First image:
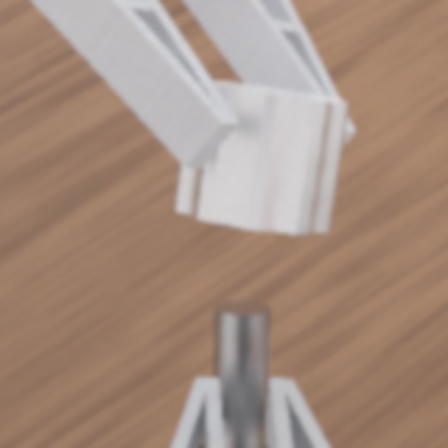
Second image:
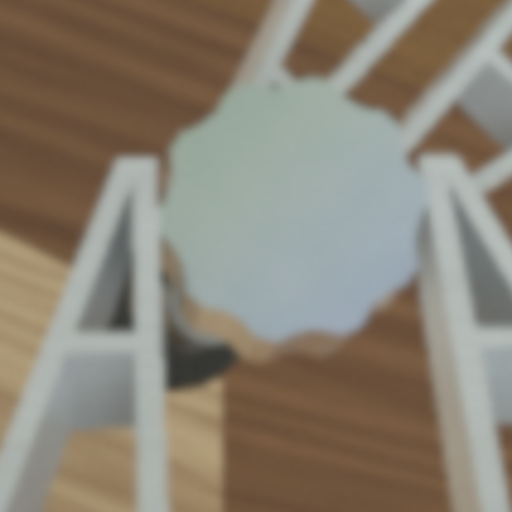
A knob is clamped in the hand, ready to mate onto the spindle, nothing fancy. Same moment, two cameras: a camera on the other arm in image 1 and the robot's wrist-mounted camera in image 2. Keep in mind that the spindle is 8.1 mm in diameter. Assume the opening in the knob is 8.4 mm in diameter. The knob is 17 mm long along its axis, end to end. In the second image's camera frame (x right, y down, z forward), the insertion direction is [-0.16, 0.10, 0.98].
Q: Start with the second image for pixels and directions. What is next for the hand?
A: Swing the knob's rear end 7 deg to the right and 3 deg toward the bottom of the picture, pivoting on its leading end. Move the knob 3.5 mm to the left and 4.3 mm toward the bottom of the picture. Then slide it straight on.
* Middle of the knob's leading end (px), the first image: (251, 217)
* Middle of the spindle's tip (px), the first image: (243, 307)
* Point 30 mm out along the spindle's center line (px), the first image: (247, 94)
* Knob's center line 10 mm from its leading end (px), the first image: (262, 143)
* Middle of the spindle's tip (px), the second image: (212, 300)
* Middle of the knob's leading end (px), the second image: (278, 241)
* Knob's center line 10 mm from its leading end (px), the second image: (287, 222)
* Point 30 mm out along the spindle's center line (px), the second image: (272, 275)
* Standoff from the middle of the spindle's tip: 14.0 mm
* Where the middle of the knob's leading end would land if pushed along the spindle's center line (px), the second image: (249, 255)
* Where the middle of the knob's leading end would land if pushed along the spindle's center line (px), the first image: (249, 318)
